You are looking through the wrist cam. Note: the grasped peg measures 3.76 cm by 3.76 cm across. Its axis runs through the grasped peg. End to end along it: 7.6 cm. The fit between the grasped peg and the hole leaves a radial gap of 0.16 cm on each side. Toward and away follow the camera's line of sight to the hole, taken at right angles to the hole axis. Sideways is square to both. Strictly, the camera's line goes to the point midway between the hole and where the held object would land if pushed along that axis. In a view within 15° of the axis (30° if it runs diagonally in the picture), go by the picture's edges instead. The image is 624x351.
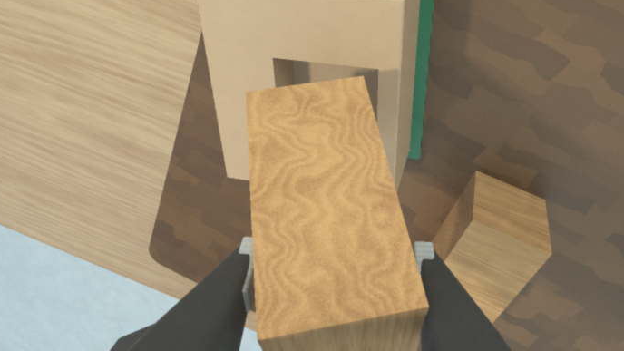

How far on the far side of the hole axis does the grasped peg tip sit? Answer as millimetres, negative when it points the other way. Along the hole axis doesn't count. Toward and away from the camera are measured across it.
-6.5

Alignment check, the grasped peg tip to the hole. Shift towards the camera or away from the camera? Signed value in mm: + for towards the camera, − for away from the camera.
-6.5

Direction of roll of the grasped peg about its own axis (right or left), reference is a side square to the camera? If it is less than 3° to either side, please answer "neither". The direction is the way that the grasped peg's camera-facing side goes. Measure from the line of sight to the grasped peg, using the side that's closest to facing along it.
neither

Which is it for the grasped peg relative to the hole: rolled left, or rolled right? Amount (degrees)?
left, 0.1°

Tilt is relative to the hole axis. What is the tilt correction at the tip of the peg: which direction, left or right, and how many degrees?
Right, 30.2°

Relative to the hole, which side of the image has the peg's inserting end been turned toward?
Left

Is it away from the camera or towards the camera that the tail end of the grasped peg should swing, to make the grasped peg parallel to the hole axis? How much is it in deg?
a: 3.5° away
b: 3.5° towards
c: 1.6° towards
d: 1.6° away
b

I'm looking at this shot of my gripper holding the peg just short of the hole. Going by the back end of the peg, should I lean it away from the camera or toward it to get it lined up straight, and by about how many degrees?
Toward the camera, 3.5°

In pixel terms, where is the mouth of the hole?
(325, 111)

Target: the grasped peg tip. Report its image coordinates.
(310, 122)

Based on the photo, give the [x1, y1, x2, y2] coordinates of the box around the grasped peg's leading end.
[245, 75, 363, 163]

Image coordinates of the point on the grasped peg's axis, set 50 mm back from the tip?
(331, 254)

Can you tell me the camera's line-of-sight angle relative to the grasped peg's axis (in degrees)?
48.2°

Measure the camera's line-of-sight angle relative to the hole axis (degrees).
34.4°

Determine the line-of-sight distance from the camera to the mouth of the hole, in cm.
18.8 cm

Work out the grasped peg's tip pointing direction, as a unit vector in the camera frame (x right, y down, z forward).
[-0.19, -0.74, 0.65]

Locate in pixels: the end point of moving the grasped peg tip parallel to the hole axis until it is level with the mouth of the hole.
(327, 96)
